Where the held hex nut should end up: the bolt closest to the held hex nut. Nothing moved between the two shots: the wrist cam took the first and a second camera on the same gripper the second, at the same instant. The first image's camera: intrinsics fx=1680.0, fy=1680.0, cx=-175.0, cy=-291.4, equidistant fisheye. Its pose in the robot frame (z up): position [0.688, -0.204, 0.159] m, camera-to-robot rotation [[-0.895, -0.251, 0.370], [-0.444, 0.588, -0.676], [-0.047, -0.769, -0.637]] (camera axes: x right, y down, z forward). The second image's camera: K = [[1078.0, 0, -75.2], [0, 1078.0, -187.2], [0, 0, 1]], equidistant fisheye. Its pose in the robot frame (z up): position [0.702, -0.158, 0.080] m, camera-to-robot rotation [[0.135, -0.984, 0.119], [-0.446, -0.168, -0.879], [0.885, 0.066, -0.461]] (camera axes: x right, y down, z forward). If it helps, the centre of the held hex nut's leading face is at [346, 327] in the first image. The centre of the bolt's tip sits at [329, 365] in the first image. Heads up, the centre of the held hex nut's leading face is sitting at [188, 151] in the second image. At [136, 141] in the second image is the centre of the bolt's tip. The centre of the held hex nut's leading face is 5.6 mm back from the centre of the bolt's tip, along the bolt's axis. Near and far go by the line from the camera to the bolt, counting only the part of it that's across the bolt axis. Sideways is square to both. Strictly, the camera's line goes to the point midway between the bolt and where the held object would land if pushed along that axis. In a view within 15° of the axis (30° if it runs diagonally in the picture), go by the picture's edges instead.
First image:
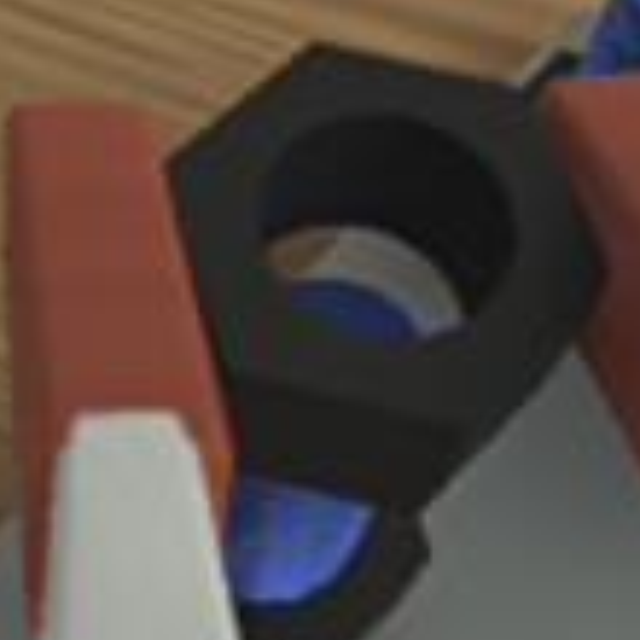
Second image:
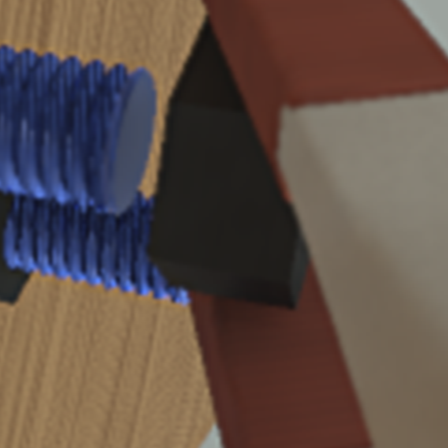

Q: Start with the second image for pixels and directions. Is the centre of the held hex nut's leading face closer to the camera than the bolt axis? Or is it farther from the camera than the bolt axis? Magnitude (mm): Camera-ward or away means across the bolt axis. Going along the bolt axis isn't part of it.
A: 0 mm
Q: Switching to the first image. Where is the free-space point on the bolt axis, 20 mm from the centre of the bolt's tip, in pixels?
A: [390, 210]
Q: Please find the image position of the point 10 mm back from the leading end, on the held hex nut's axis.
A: [377, 250]
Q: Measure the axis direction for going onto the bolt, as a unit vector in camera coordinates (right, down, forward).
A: [0.05, 0.77, 0.64]
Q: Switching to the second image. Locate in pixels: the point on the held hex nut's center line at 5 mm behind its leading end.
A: [236, 159]
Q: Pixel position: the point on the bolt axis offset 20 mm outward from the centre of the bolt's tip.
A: [328, 171]
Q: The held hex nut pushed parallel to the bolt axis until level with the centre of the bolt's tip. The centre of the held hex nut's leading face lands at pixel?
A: [135, 143]
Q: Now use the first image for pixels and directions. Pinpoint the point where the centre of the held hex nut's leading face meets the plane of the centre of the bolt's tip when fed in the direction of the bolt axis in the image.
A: [330, 366]
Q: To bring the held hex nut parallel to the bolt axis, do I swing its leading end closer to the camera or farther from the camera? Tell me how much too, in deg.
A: 0 degrees
